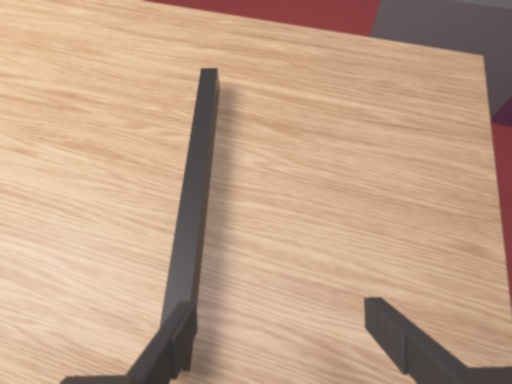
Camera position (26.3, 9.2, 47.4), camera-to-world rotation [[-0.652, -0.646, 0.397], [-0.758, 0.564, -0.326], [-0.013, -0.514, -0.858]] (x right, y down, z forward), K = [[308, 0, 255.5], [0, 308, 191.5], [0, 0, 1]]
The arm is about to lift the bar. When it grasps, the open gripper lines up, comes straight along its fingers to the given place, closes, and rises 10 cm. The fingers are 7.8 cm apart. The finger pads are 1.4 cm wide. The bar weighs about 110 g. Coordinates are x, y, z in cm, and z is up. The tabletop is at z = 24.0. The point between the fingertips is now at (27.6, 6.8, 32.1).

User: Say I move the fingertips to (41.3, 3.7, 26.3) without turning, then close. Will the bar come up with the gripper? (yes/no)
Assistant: yes

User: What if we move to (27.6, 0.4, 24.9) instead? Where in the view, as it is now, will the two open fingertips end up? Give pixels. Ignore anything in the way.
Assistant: (286, 272) and (392, 269)

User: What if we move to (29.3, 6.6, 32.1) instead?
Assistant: (181, 284) and (339, 281)
